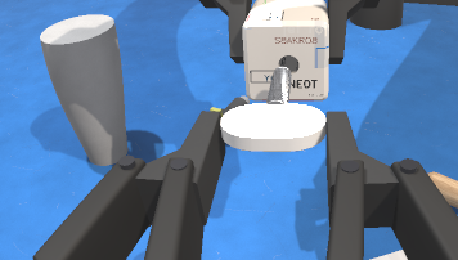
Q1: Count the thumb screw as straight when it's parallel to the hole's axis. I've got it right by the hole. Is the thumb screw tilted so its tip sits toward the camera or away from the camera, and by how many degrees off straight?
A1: Tip away from the camera, 3°
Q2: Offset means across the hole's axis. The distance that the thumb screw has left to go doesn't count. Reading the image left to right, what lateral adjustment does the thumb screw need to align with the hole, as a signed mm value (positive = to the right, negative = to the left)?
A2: +2.0 mm
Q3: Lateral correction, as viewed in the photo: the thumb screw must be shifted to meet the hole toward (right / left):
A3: Right
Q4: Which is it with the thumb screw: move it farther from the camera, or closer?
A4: Move it closer to the camera, 2.6 mm.
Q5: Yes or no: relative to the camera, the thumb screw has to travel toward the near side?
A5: Yes
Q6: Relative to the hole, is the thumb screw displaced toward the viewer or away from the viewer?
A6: Away from the viewer
